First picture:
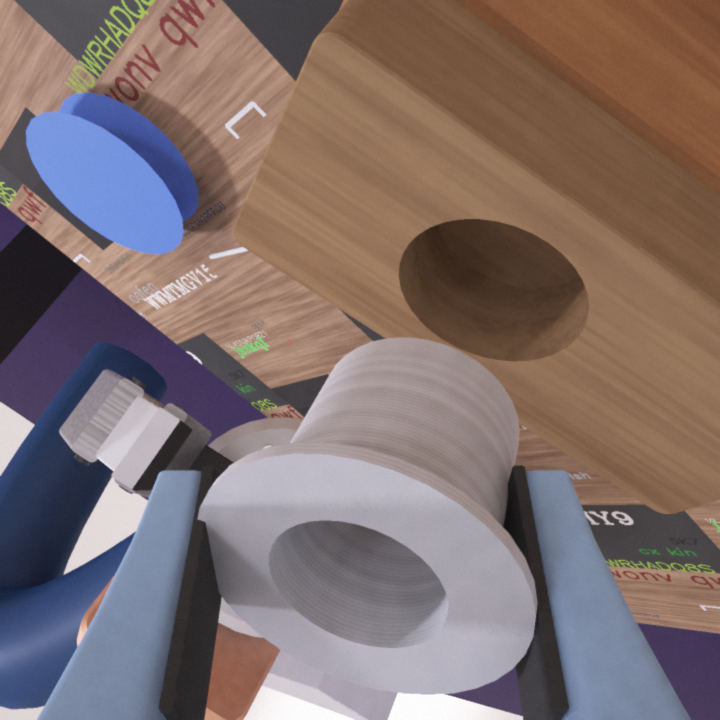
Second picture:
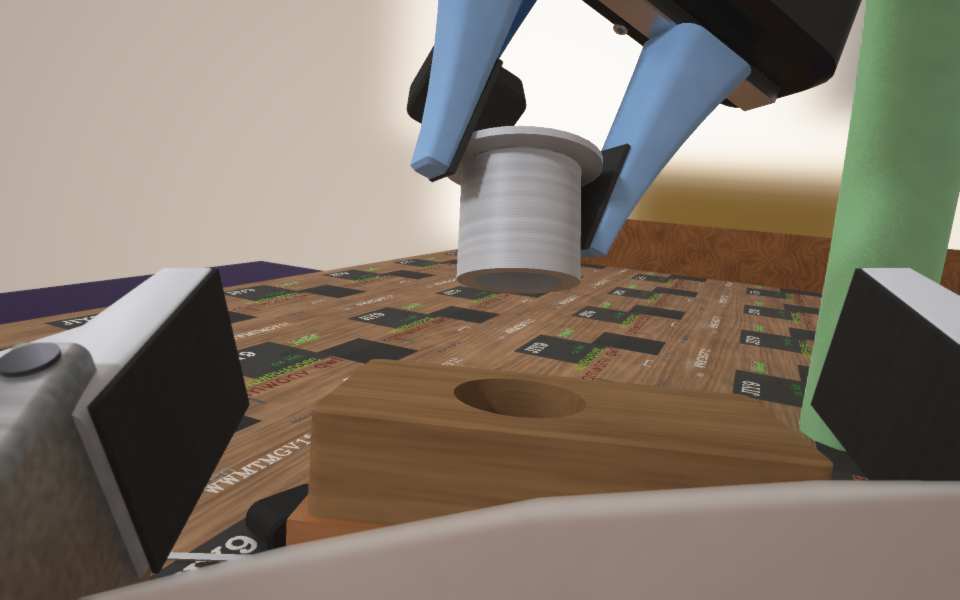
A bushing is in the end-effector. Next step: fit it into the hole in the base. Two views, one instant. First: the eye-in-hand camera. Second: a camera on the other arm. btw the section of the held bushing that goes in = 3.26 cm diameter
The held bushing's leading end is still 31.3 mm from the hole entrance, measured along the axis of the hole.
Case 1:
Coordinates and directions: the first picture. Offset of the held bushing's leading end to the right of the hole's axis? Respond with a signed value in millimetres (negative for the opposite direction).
-3.3
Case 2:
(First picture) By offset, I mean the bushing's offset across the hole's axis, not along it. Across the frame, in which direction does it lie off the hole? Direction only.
left
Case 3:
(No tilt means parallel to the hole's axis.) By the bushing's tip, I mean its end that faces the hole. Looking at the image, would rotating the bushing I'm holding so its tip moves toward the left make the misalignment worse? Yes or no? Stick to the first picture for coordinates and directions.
Yes
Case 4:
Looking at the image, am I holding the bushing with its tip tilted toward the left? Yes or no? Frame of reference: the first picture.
Yes
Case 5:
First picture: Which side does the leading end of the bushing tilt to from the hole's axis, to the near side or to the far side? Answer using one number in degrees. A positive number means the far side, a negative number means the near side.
17
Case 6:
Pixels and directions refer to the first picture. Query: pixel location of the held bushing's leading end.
[417, 422]
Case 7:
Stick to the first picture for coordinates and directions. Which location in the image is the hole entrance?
[489, 296]
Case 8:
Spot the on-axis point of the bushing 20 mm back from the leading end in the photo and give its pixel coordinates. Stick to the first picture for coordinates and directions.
[384, 511]
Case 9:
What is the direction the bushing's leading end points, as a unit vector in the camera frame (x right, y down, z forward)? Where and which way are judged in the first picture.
[0.29, -0.55, 0.78]
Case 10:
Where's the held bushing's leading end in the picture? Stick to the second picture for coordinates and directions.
[518, 281]
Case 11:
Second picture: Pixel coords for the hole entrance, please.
[519, 396]
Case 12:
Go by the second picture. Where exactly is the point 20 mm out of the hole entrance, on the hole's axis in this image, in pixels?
[525, 324]
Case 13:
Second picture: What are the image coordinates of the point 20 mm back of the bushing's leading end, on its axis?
[520, 209]
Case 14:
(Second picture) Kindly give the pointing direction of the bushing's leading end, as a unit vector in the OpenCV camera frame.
[-0.04, 0.98, -0.17]
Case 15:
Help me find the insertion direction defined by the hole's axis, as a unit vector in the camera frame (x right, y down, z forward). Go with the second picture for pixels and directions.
[-0.08, 0.99, 0.13]
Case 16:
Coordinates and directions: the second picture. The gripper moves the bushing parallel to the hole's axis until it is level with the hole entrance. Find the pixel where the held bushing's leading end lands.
[508, 396]
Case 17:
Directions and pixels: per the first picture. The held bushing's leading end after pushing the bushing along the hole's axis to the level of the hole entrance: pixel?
[472, 290]
